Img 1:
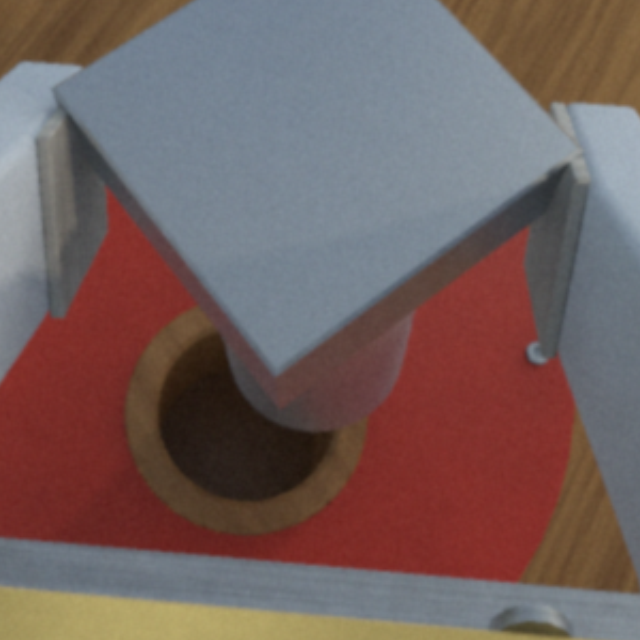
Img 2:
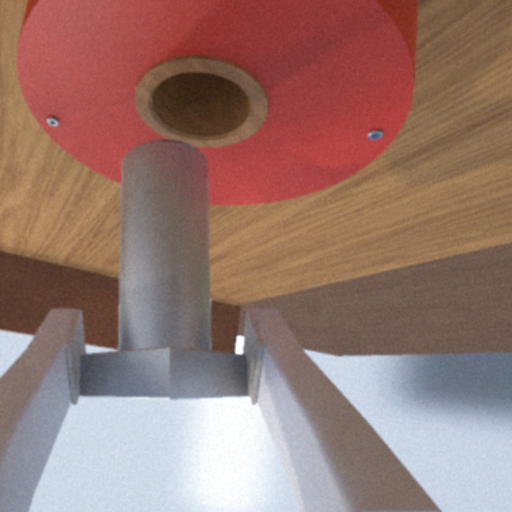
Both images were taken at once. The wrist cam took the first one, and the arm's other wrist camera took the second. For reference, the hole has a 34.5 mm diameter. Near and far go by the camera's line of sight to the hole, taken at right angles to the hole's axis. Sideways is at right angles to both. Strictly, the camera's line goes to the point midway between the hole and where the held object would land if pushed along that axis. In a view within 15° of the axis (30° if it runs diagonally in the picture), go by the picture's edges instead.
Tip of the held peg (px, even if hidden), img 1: (316, 349)
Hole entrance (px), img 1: (248, 410)
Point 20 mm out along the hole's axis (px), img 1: (256, 384)
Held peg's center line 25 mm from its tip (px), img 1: (315, 302)
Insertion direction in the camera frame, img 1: [-0.13, 0.34, 0.93]
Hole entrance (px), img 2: (200, 110)
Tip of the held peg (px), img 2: (164, 160)
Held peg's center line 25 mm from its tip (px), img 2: (164, 225)
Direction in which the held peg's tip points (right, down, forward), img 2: [0.00, -0.99, 0.16]
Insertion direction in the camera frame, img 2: [0.13, -0.98, 0.16]
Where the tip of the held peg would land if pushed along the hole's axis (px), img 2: (170, 122)
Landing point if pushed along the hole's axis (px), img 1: (305, 371)

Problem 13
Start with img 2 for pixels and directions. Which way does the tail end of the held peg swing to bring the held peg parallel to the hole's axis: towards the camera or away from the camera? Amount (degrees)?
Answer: 0°

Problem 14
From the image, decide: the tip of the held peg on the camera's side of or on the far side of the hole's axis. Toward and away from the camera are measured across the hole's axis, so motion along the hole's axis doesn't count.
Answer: Far side

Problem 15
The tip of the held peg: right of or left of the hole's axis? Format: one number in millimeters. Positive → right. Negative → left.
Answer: -10.0

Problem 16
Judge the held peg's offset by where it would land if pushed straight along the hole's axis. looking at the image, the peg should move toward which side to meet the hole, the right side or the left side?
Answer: the right side

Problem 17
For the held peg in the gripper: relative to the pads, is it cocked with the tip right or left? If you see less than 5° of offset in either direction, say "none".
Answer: none

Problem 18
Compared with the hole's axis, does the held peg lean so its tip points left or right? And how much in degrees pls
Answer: 8° left
